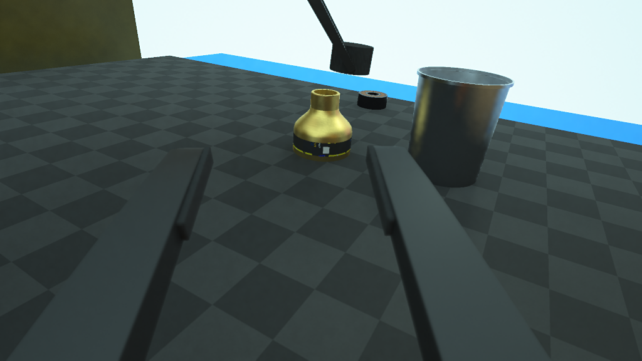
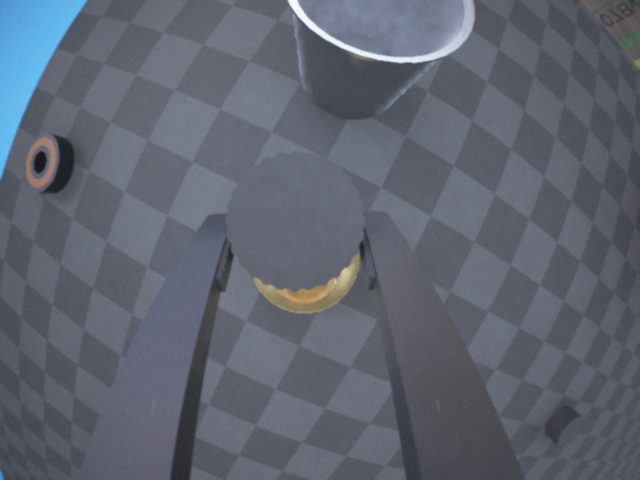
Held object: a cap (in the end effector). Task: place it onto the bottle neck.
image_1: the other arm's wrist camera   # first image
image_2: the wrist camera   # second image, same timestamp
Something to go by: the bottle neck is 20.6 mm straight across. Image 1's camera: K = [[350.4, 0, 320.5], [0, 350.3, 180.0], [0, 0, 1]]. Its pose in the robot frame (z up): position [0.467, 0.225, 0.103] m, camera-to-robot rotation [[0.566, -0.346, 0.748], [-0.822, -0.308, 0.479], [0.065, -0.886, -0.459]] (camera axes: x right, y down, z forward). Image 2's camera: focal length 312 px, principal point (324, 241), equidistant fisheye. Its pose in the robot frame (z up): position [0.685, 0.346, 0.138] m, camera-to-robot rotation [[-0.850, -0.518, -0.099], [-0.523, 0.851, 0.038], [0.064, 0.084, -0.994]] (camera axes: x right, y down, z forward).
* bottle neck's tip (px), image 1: (325, 92)
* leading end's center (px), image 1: (349, 71)
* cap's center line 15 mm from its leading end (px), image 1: (352, 48)
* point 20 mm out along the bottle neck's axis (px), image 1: (327, 62)
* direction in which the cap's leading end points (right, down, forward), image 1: [-0.12, 0.88, 0.45]
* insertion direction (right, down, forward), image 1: [-0.07, 0.89, 0.46]
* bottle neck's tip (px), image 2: (304, 272)
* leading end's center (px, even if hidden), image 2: (297, 223)
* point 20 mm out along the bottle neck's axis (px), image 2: (304, 287)
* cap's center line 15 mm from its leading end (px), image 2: (295, 221)
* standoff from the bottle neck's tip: 15.4 mm
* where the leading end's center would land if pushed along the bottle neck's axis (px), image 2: (298, 222)
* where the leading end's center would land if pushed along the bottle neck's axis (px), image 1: (347, 93)

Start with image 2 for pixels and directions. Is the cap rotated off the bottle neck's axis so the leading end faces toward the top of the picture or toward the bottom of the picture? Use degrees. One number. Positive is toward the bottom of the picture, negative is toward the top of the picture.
3

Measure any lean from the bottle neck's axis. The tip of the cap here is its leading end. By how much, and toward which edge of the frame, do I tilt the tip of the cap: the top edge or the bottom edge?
3° toward the top edge

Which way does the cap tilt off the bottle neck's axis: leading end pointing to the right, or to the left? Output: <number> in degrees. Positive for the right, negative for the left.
1

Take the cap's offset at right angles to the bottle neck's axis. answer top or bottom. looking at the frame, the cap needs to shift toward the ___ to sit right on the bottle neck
bottom

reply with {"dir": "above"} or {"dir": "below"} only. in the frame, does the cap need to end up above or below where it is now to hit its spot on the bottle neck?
{"dir": "below"}

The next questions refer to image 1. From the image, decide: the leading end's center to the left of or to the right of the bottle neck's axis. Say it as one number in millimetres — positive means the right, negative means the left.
15.2

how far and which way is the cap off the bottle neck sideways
15.2 mm right
